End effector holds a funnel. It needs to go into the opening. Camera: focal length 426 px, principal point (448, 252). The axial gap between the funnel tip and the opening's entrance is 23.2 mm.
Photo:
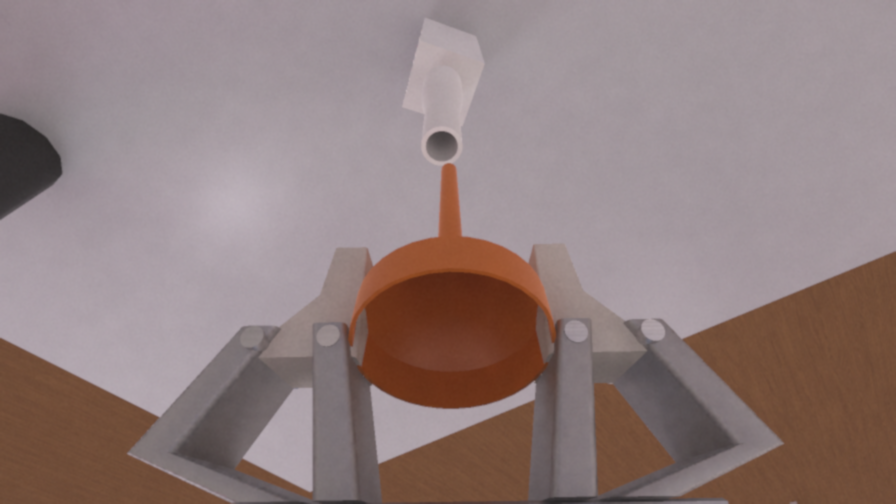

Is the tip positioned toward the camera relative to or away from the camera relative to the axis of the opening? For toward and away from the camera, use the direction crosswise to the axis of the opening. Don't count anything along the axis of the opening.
Toward
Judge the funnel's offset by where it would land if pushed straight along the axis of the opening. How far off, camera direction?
0.7 mm too close to the camera.
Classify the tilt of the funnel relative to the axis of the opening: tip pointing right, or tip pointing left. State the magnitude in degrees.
0 degrees
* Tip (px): (448, 170)
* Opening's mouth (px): (441, 146)
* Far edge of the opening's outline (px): (442, 161)
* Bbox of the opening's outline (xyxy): [425, 130, 457, 161]
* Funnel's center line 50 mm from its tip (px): (450, 252)
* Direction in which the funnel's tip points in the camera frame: [-0.01, -0.59, 0.80]
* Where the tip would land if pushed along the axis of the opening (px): (448, 144)
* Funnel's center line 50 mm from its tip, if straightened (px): (450, 253)
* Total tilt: 0 degrees
